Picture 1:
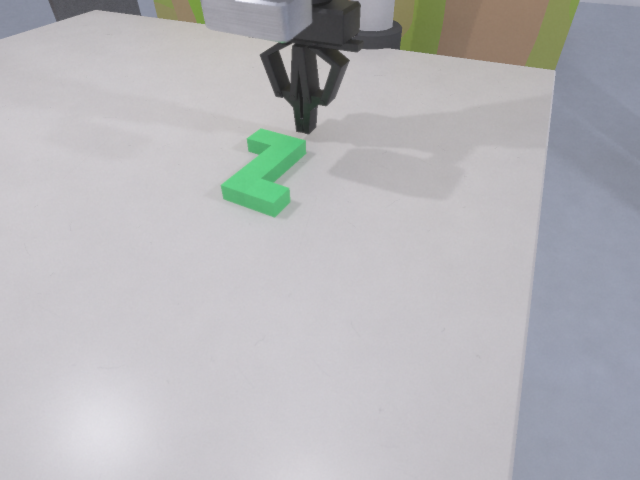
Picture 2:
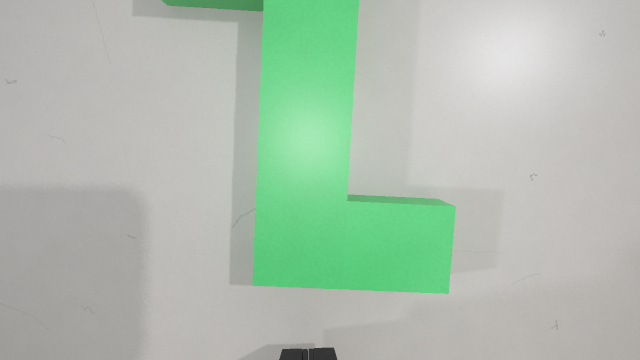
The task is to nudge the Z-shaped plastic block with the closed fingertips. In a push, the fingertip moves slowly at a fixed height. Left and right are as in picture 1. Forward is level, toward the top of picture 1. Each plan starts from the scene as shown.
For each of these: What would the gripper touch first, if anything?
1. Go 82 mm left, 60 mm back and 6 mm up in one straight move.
The Z-shaped plastic block
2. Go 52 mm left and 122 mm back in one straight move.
The Z-shaped plastic block
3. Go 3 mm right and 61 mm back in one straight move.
The Z-shaped plastic block
